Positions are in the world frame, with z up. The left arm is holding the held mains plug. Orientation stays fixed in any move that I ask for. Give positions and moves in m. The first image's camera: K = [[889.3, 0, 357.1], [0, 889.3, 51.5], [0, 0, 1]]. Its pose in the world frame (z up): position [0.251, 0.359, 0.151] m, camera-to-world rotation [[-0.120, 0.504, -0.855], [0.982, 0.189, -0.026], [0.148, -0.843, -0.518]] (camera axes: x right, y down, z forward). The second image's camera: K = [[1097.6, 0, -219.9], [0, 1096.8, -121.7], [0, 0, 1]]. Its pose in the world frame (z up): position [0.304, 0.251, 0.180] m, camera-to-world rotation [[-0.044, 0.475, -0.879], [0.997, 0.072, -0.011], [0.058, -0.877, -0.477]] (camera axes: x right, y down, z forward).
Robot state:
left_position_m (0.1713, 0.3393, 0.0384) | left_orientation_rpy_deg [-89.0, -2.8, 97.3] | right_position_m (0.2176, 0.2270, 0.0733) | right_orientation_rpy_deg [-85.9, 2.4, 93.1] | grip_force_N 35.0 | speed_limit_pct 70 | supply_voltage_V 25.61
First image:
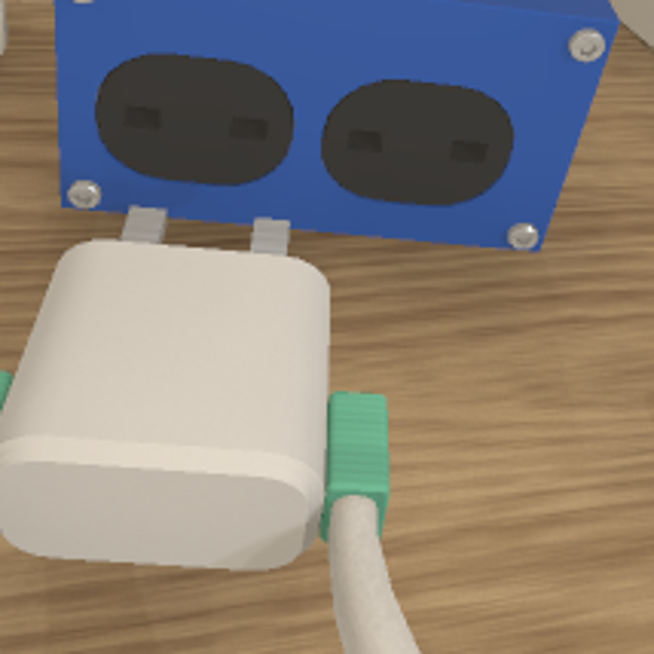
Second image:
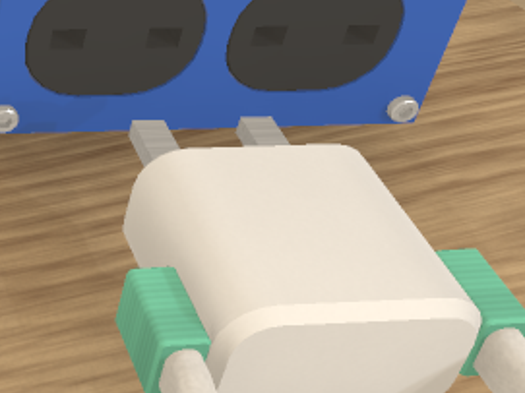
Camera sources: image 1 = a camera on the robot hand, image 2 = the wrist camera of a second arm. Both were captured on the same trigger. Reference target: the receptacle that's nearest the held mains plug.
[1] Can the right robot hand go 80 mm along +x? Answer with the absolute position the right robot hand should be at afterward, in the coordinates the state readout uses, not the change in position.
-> (0.2976, 0.2270, 0.0733)
